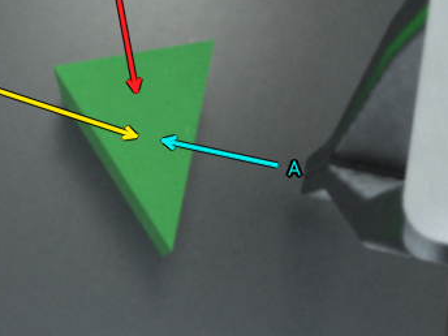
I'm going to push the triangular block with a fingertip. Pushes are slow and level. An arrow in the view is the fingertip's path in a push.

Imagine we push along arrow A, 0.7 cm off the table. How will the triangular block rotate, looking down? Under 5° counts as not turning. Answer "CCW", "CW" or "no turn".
no turn
